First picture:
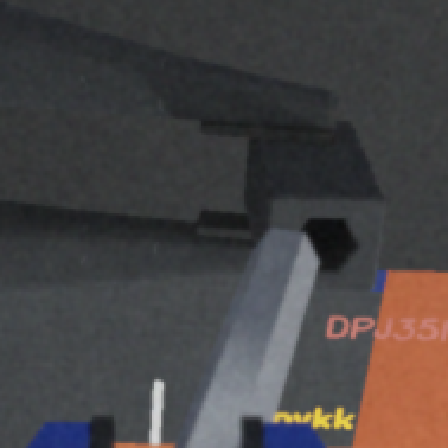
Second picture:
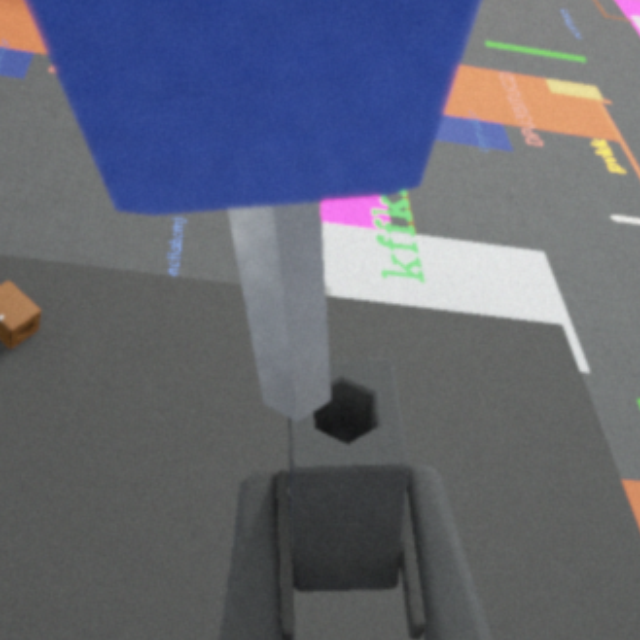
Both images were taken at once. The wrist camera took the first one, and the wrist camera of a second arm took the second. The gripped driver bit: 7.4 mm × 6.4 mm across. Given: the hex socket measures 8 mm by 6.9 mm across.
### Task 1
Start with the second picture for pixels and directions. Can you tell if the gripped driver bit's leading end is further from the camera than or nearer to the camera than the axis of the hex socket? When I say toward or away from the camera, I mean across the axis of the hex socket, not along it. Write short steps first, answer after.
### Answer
The second picture: tip at (296, 384), hex socket at (344, 410)
The first picture: tip at (285, 256), hex socket at (323, 245)
Let g be the gap along the axis, d the offset away from the second picture's camera, and s the offset to the right in the second picture
s ≈ -5.0 mm
In the second picture it looks 2.0 mm out along the axis: 0.58 g + 0.81 d + 0.03 s = 2.0
In the first picture it looks -4.2 mm across the axis (right is positive): 0.91 d - 0.42 s = -4.2
Solving: g = 13.4 mm, d = -6.9 mm
Answer: Nearer
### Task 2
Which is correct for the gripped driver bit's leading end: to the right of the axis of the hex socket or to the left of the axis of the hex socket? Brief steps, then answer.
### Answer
Tip at (296, 384), hex socket at (344, 410)
Gap along the axis ≈ 13.3 mm
Pushed straight in, it lands at (297, 467)
Its miss has a component of 46.2 px to the left
Scale that way ≈ 9.28 px/mm
Offset = 46.2 / 9.28 = 5.0 mm
Answer: Left
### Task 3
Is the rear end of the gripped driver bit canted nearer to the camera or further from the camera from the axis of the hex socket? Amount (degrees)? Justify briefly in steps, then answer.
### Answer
Tip at (296, 384)
30 mm back along its center line: (277, 214)
If it were straight, that would be at (292, 136)
The difference has a component of 67.2 px nearer to the camera
At about 8.63 px/mm, that's 67.2 / 8.63 = 7.8 mm
Its rear end leans asin(7.8 / 30) = 15° that way, so its tip points further from the camera
Answer: Nearer, 15°
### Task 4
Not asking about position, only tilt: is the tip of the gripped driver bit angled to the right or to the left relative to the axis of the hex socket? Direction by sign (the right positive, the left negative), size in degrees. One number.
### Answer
2
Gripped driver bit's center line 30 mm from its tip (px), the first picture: (238, 393)
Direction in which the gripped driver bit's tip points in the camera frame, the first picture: [0.19, -0.43, 0.89]
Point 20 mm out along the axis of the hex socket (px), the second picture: (347, 281)
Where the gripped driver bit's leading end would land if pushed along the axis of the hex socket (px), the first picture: (272, 202)
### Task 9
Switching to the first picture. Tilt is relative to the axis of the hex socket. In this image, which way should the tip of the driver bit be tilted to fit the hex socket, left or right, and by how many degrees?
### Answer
Left, 13 degrees
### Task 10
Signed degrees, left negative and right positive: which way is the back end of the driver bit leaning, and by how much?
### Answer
-13°
